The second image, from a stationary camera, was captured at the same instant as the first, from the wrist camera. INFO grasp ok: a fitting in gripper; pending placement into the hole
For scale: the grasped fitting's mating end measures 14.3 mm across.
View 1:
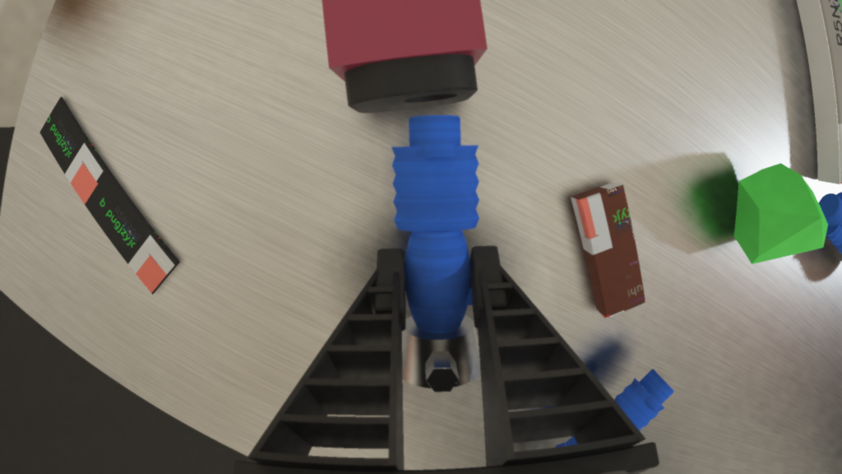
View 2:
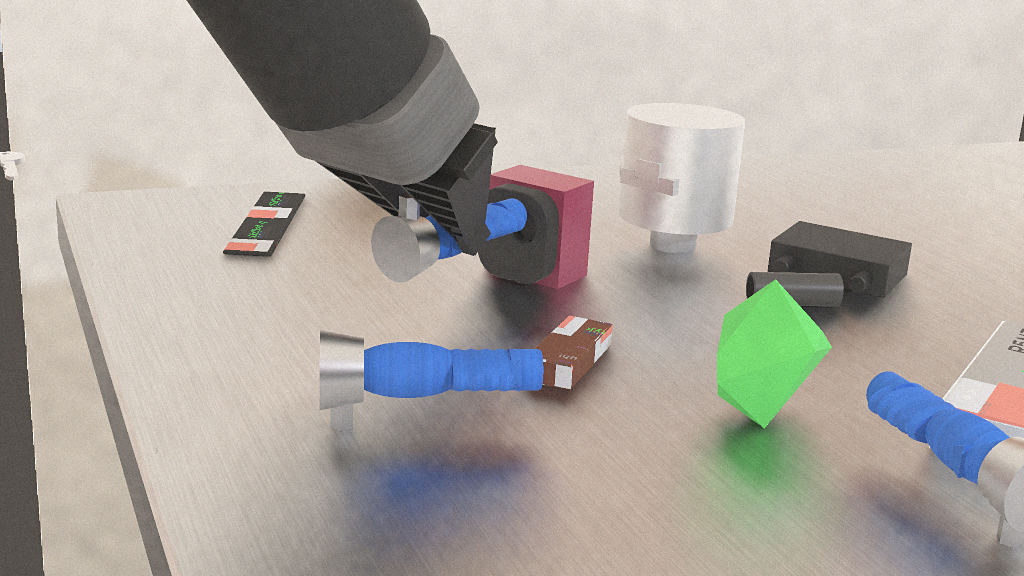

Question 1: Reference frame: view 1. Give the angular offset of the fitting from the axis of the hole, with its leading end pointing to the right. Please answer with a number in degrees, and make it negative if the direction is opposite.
5
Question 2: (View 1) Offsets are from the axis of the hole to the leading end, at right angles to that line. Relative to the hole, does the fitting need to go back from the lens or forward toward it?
Back from the lens, 7.4 mm.
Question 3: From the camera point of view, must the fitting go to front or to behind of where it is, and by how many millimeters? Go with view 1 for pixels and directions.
To behind, 7.4 mm
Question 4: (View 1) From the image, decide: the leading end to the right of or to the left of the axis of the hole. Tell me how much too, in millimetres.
0.4 mm right
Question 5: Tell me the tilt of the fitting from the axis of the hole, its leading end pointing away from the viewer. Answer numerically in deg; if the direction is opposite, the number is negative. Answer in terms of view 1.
0
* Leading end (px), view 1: (434, 116)
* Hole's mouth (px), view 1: (430, 98)
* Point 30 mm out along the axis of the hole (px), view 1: (442, 198)
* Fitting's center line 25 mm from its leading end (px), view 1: (436, 206)
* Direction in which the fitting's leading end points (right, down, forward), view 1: [-0.03, -0.98, -0.21]
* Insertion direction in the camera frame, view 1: [-0.12, -0.97, -0.21]
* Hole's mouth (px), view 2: (521, 227)
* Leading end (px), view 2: (515, 213)
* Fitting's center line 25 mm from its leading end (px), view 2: (478, 224)
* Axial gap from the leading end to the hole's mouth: 6.1 mm
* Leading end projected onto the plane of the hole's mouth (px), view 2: (522, 211)
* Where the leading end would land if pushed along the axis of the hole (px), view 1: (431, 95)
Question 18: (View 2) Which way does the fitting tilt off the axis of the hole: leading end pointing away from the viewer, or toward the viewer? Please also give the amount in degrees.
5° toward
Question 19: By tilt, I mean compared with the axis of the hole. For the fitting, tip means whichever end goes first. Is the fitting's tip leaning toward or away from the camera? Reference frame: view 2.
It's leaning toward the camera.
